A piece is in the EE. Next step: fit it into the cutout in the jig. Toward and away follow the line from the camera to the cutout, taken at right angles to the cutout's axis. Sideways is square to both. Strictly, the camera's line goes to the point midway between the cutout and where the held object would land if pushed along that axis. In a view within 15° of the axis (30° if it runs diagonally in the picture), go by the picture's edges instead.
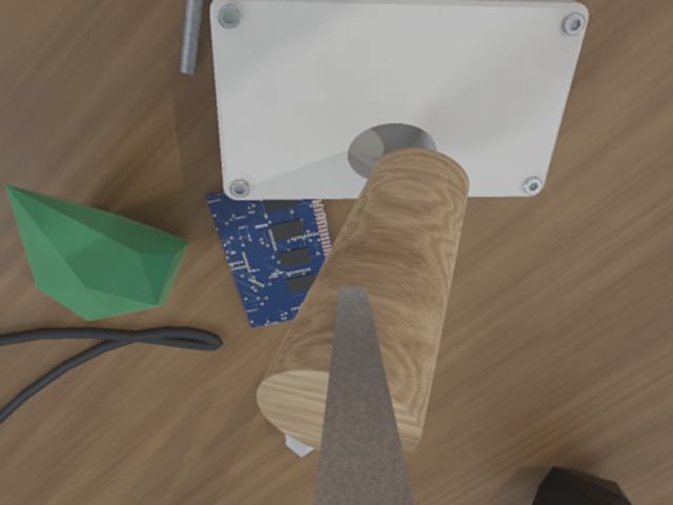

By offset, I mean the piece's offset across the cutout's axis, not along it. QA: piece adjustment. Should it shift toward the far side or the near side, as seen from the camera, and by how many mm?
Near side, 3 mm

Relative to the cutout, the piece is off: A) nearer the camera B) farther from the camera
B

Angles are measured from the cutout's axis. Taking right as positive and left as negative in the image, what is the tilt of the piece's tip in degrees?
20°

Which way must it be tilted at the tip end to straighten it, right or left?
left

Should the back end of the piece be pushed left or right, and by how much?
Right, 20°

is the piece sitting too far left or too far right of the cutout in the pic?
too far right

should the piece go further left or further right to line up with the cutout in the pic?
further left
